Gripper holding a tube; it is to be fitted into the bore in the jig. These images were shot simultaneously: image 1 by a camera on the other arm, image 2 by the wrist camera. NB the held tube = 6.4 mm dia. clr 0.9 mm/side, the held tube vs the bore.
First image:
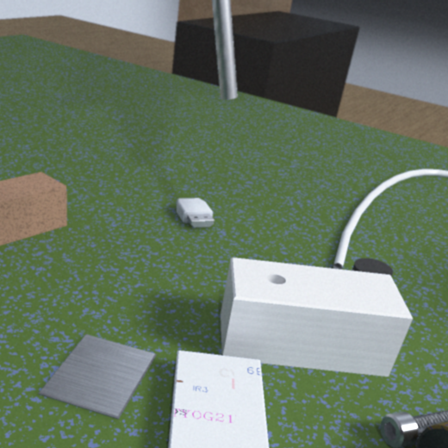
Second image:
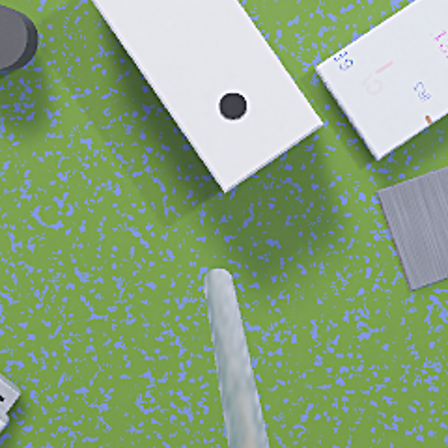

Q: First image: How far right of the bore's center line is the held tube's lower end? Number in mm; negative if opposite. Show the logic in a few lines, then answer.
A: Leading end at (229, 97), bore at (276, 279)
Gap along the axis ≈ 63.5 mm
Pushed straight in, it lands at (207, 245)
Its miss has a component of 74.5 px left
Scale that way ≈ 2.32 px/mm
Offset = 74.5 / 2.32 = 32.1 mm
Final answer: -32.1

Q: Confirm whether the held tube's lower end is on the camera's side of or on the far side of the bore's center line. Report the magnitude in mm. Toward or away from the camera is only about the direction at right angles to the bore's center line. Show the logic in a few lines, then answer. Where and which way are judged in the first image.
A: Leading end at (229, 97), bore at (276, 279)
Gap along the axis ≈ 63.5 mm
Pushed straight in, it lands at (207, 245)
Its miss has a component of 21.5 px away from the camera
Scale that way ≈ 1.09 px/mm
Offset = 21.5 / 1.09 = 19.7 mm
Final answer: far side, 19.7 mm

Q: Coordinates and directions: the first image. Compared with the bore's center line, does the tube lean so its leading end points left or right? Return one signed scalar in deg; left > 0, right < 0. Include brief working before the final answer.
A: Leading end at (229, 97)
20 mm back along its center line: (224, 40)
If it were straight, that would be at (237, 40)
The difference has a component of 13.2 px left
At about 2.73 px/mm, that's 13.2 / 2.73 = 4.8 mm
Its tail end leans asin(4.8 / 20) = 14° that way, so its leading end points right
Final answer: -14

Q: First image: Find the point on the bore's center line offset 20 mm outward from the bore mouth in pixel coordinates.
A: (286, 235)

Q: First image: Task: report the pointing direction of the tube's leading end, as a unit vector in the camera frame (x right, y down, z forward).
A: [0.14, 0.84, 0.53]

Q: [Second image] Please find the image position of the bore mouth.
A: (233, 106)

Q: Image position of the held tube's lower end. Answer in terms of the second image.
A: (218, 282)

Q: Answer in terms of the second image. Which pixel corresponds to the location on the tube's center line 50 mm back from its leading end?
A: (239, 397)

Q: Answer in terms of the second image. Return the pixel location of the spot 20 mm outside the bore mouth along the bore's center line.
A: (232, 107)

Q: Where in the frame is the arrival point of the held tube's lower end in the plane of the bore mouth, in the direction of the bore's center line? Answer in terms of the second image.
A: (221, 242)
